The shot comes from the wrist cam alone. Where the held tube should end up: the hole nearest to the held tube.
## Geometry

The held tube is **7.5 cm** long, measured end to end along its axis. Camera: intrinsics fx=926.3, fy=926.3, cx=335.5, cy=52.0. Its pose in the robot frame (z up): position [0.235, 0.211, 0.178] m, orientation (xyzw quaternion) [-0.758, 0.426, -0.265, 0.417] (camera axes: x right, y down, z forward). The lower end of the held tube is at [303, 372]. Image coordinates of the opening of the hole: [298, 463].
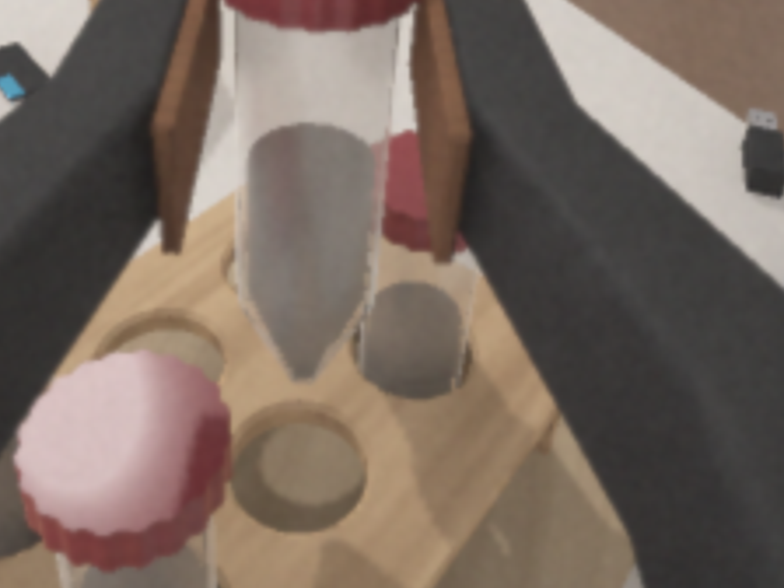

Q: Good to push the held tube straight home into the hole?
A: Yes. It's lined up and straight, so push it straight in.

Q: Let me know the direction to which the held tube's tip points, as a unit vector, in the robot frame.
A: [0.00, 0.00, -1.00]

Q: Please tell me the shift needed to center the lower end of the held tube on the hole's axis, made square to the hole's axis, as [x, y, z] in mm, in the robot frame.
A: [-0.8, -0.4, 0.0]

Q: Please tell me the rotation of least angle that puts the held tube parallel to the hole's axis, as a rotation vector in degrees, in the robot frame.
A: [0, 0, 0]

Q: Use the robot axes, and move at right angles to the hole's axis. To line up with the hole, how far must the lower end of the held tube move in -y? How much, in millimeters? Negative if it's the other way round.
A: 0.4
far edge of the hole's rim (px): [301, 405]
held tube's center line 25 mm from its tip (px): [307, 252]
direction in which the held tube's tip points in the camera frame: [-0.05, 0.86, 0.51]
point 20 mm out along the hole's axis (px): [302, 382]
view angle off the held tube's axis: 40.0°
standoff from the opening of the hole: 21.2 mm
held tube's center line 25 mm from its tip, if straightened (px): [308, 252]
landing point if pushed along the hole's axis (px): [299, 458]
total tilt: 0.1°
